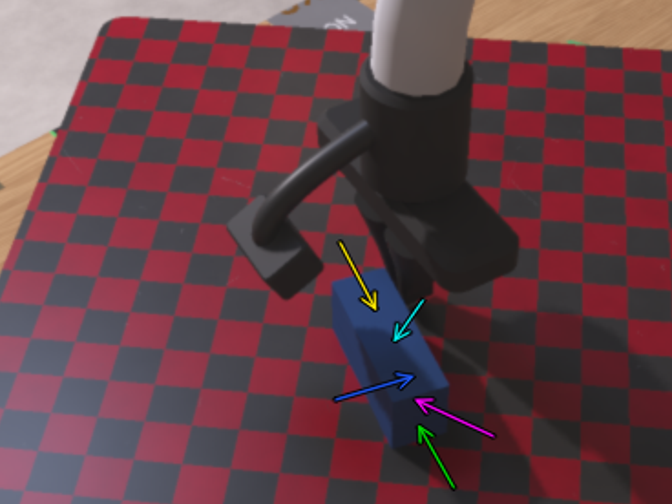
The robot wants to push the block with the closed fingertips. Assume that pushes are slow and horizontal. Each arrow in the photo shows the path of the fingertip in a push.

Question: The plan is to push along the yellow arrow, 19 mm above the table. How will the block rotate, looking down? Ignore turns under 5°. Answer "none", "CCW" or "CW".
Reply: none
